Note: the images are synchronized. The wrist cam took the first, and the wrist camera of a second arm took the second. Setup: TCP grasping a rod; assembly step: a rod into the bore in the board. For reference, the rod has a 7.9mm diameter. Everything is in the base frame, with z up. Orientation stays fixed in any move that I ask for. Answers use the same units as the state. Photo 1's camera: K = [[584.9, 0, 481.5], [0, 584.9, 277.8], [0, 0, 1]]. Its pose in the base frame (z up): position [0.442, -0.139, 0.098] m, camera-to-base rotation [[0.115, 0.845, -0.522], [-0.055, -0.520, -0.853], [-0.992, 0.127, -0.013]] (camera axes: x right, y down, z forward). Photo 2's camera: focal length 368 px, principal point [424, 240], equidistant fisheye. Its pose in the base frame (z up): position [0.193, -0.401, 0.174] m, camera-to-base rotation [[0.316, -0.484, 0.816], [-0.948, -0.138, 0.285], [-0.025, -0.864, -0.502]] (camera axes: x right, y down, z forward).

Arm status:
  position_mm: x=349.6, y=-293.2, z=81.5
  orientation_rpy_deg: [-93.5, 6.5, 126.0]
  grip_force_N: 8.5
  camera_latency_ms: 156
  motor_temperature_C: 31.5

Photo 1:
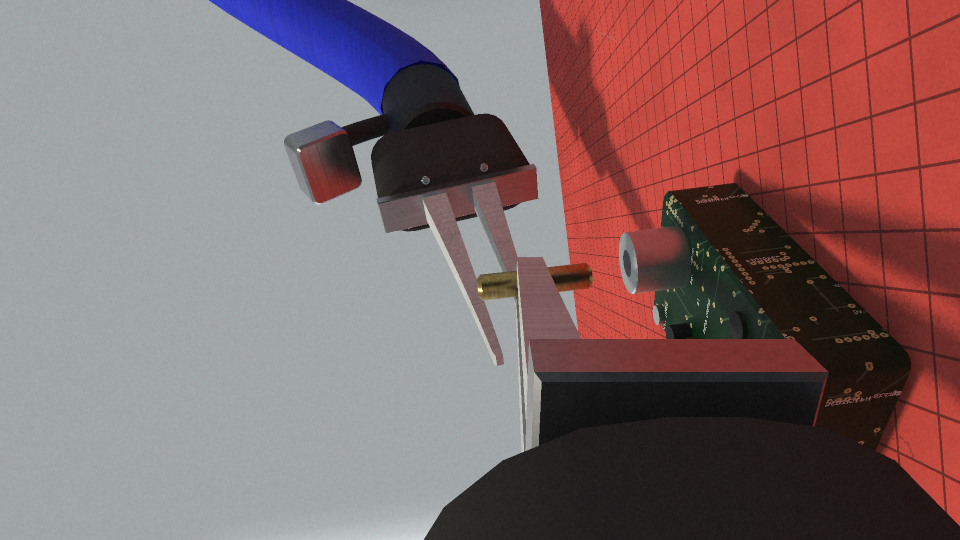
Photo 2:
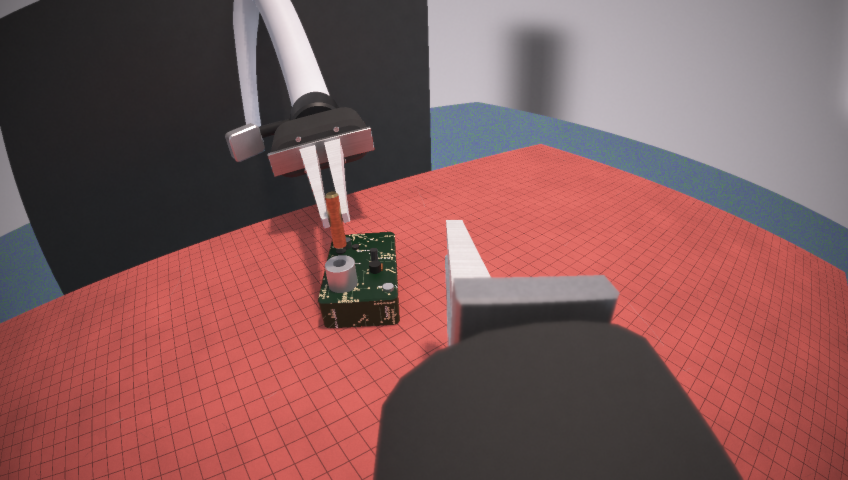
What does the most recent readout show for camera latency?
156 ms

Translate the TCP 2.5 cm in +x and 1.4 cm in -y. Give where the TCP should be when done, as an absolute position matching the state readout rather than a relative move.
x=374.6, y=-307.2, z=81.5
